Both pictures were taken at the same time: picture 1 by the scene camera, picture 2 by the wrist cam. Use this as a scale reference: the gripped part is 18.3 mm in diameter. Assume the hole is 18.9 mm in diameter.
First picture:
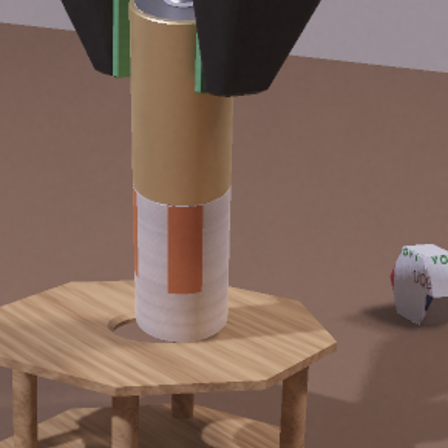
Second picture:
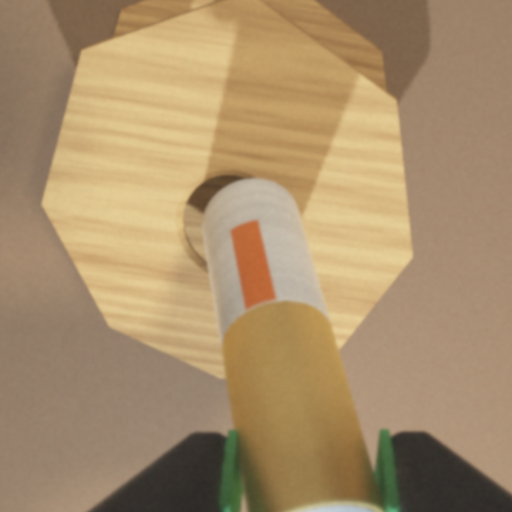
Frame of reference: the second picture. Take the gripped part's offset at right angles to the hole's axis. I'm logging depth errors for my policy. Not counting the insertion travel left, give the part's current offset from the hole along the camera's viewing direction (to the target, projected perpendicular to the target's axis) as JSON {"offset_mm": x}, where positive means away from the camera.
{"offset_mm": -2.8}
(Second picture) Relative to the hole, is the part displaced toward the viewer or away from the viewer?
Toward the viewer
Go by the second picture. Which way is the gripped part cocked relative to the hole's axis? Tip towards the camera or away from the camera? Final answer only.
Towards
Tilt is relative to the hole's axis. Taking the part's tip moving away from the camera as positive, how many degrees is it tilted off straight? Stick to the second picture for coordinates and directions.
-9°
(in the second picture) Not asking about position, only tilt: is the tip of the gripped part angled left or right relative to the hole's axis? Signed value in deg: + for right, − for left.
-14
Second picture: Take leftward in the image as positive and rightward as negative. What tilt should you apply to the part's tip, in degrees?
-14°
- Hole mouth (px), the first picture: [160, 326]
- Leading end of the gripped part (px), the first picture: [181, 317]
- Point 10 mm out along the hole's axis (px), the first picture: [161, 278]
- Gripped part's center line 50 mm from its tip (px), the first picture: [182, 83]
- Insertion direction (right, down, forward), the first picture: [-0.03, 0.93, 0.36]
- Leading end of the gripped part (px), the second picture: [251, 224]
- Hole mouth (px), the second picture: [231, 228]
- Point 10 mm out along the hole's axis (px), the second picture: [226, 254]
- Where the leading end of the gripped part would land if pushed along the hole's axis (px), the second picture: [251, 218]
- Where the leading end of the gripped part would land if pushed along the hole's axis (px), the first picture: [181, 329]
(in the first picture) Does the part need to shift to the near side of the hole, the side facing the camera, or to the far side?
far
